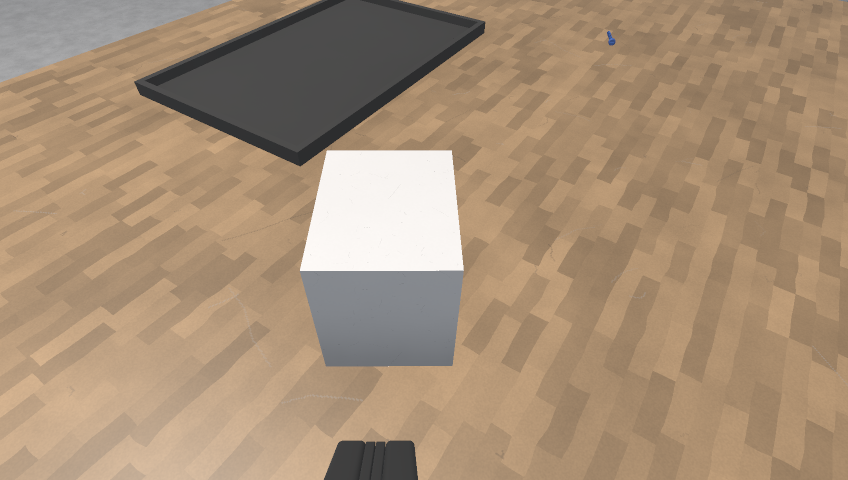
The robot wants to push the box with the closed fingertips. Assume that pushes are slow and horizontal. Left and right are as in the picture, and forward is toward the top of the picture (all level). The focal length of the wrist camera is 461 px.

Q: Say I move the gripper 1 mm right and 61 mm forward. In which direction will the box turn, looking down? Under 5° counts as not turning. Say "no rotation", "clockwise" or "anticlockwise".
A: no rotation
